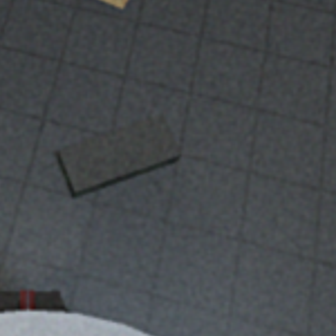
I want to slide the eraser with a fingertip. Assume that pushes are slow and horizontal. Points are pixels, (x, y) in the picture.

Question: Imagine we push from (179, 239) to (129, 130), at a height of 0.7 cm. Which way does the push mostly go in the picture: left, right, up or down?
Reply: up

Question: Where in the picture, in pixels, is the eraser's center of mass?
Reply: (118, 156)

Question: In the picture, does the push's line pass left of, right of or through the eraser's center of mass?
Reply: Right of it

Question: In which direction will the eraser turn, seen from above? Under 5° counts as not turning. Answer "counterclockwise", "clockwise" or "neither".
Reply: counterclockwise
